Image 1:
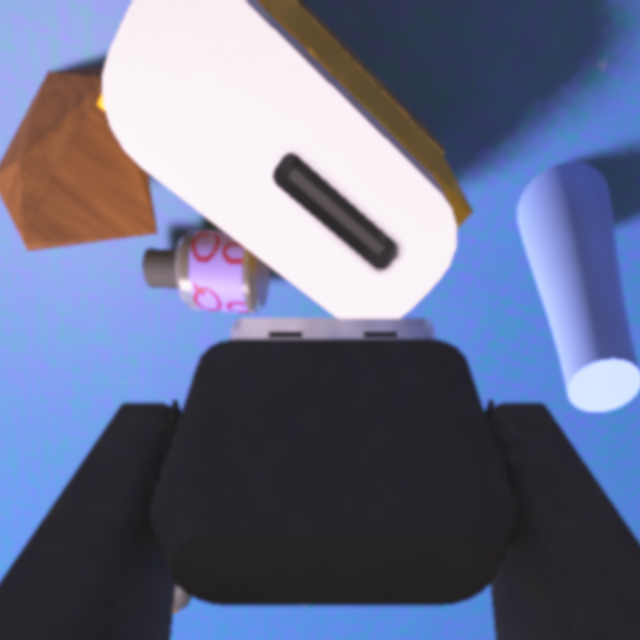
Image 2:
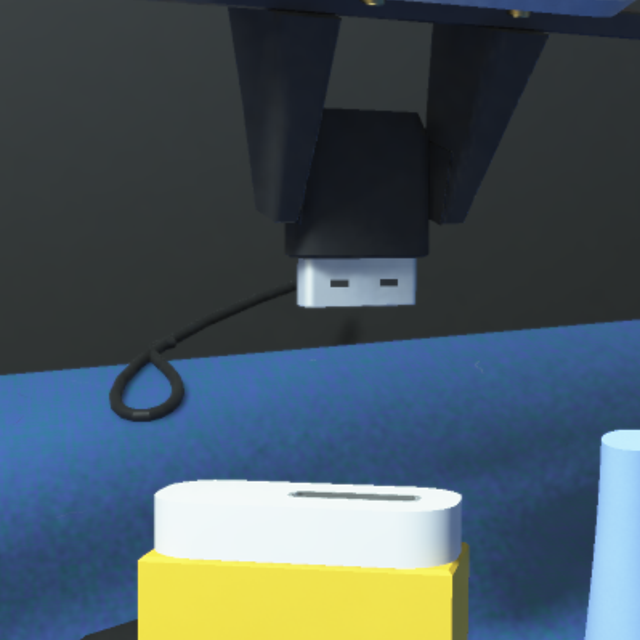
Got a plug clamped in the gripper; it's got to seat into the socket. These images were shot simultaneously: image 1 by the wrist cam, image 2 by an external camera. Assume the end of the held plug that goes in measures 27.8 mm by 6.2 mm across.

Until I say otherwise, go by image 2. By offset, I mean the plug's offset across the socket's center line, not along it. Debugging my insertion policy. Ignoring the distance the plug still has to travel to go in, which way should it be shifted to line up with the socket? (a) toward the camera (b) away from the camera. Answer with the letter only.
b
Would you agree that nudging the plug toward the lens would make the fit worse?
Yes
